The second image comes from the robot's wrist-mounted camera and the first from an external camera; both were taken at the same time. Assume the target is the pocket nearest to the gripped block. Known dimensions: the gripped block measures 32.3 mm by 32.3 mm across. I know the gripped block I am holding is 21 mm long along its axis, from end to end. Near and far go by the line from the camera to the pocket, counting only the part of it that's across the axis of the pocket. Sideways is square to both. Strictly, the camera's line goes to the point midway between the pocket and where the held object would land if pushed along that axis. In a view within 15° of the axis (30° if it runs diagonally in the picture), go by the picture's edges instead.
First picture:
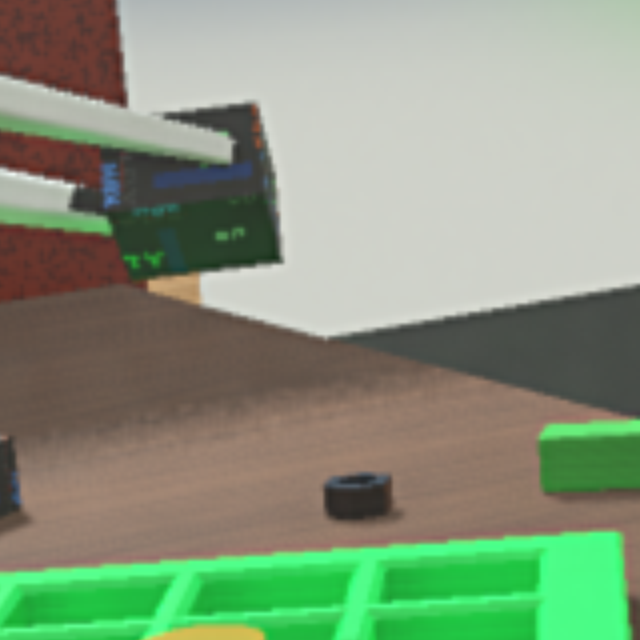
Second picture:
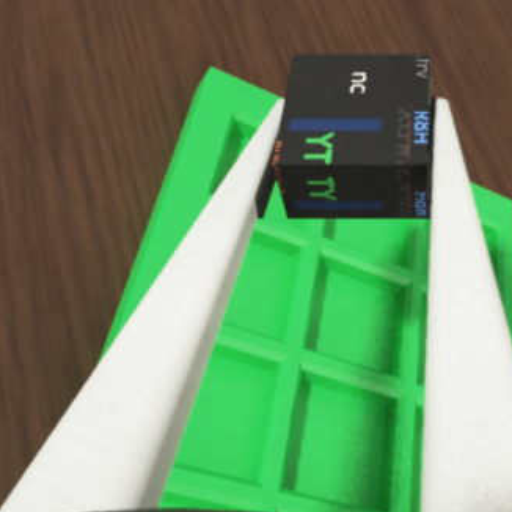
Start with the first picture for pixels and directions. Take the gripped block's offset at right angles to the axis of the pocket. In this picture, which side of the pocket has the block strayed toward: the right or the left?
It has strayed toward the left.

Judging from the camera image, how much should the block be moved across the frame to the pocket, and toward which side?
8 mm toward the right

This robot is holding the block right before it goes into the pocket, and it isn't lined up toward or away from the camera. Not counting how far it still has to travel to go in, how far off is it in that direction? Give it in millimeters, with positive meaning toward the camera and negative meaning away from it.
-1 mm

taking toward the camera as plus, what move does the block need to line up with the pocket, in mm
+1 mm

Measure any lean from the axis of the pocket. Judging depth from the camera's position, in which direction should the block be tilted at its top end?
Toward the camera's position

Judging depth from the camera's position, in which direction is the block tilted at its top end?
Away from the camera's position
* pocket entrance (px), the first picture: (269, 588)
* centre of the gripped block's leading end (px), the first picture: (196, 238)
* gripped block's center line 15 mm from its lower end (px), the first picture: (191, 173)
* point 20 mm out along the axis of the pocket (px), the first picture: (260, 496)
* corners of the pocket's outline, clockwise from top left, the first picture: (202, 573), (353, 563), (341, 604), (181, 614)
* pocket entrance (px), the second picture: (247, 272)
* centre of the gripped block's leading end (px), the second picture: (363, 162)
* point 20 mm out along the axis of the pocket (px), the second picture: (275, 241)
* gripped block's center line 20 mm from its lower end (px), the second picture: (356, 107)
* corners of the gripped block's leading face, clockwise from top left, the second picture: (304, 111), (431, 111), (429, 219), (287, 219)
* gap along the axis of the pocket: 74 mm
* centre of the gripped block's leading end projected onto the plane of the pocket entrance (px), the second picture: (241, 295)
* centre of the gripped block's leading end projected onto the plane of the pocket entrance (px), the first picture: (232, 590)
